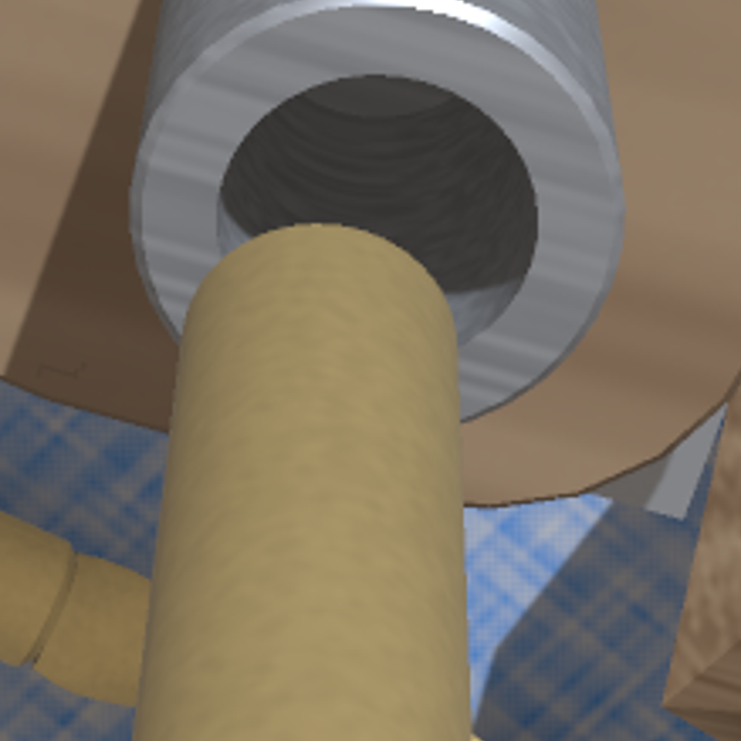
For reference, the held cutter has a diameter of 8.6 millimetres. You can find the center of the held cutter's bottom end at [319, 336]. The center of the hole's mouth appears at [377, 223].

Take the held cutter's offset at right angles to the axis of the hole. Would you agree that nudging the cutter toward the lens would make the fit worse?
No

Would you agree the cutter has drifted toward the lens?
No
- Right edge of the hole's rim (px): [538, 227]
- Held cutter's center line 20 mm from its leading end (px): [304, 700]
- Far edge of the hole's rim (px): [372, 366]
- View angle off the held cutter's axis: 27.7°
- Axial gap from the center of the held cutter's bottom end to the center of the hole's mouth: 4.4 mm
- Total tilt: 0.0°
